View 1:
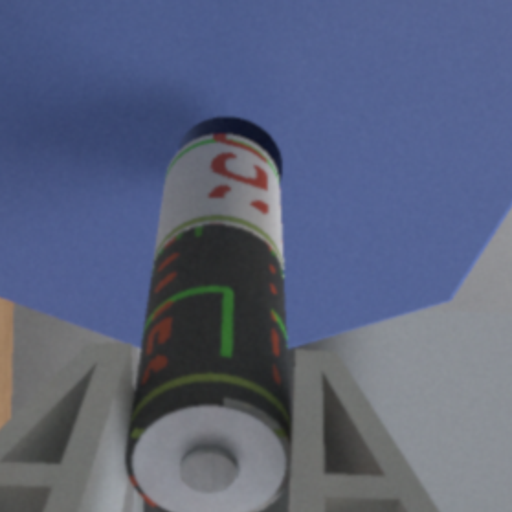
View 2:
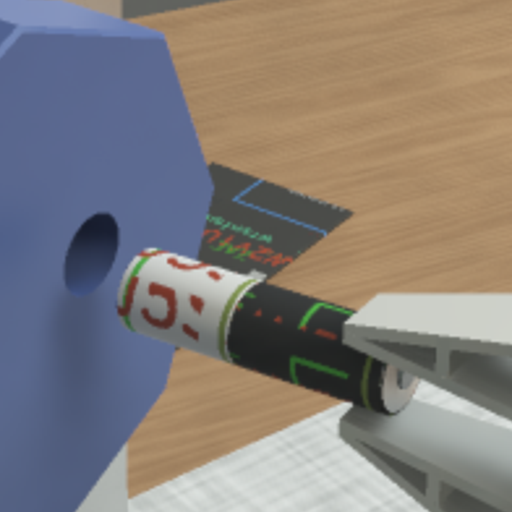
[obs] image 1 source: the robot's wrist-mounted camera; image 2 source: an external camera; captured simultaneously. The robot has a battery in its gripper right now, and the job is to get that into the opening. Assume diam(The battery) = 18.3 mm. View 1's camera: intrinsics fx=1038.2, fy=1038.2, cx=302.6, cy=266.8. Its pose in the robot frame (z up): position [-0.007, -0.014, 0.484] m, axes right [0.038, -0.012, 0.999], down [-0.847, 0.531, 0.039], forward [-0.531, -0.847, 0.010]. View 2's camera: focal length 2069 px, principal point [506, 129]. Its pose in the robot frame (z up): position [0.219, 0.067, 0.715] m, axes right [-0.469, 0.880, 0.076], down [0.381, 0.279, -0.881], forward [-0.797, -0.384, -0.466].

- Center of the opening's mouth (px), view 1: [228, 166]
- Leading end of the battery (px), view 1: [222, 185]
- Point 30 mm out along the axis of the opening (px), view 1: [214, 253]
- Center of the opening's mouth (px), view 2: [91, 254]
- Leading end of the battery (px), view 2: [141, 288]
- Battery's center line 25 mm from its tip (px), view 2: [238, 320]
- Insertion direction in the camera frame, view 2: [-0.88, -0.28, 0.38]
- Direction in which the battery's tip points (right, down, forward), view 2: [-0.88, -0.23, 0.41]
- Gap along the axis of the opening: 18 mm
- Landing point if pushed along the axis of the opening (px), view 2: [76, 264]
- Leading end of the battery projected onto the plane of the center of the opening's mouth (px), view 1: [230, 138]

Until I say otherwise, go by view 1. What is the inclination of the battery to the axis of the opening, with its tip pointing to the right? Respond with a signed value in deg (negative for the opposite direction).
-3

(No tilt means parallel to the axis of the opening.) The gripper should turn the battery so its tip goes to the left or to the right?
So the tip goes to the right.

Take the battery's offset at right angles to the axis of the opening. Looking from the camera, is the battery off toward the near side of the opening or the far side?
Near side

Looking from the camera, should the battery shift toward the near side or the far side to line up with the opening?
Far side
